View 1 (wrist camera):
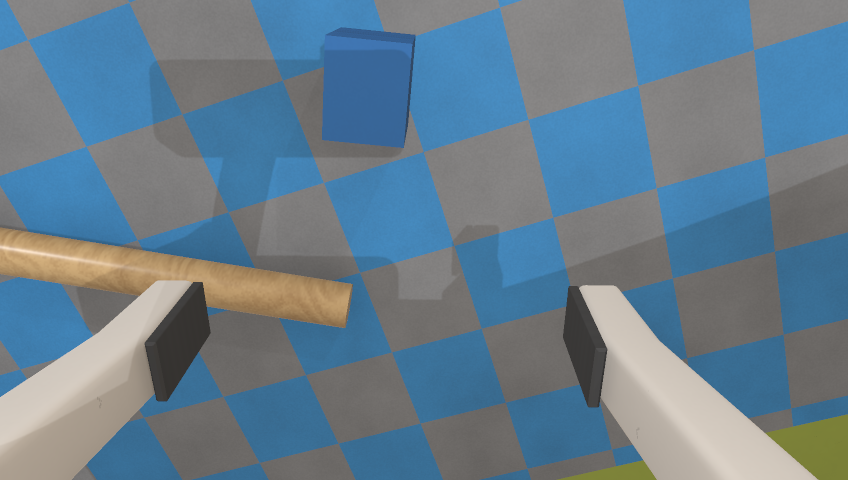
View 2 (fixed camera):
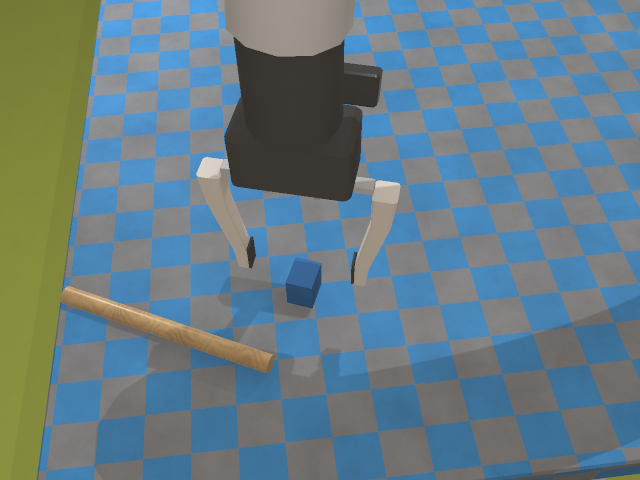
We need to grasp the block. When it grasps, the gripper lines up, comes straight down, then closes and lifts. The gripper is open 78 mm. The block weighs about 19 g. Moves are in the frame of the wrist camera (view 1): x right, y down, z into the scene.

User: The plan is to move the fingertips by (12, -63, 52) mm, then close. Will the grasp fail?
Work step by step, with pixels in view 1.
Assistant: Open fingertips: (309, 81) and (565, 83)
Their height above the table: 14 mm
Way in: clear.
The fingers overlap it by 16 mm from their tips.
Width at the pads: 23 mm
Once gripped, the pads press on it head-on.
Weight: about 19 g
Center of mass: (371, 84), 1 mm horizontally from the middle of where it's gripped
The pads can hold that.
Answer: No.
